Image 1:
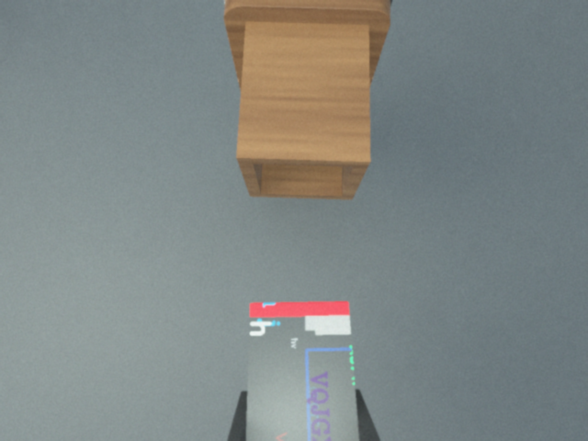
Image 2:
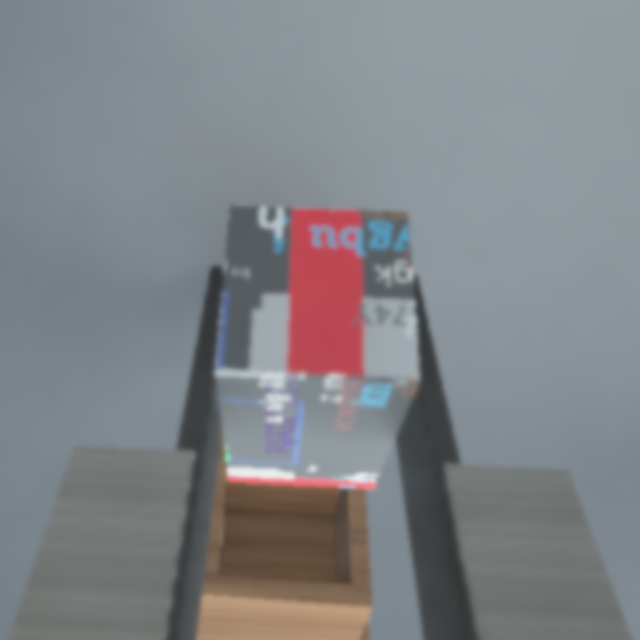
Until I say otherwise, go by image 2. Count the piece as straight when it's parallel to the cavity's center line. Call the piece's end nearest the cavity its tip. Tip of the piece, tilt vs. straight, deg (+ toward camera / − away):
-13.3°
